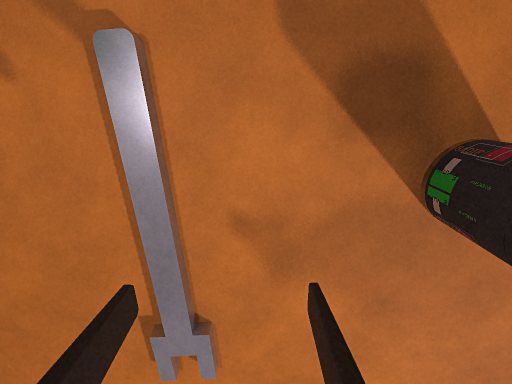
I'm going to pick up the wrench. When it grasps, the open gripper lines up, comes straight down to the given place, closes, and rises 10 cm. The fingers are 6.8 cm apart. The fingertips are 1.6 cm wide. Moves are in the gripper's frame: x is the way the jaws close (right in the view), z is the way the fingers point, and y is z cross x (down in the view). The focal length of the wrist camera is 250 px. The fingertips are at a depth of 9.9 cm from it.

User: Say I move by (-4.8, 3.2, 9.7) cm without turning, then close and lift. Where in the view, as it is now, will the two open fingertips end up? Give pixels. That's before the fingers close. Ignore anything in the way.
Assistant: (137, 242) and (222, 241)

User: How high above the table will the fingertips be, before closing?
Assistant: 0.4 cm

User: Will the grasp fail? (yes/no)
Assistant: no
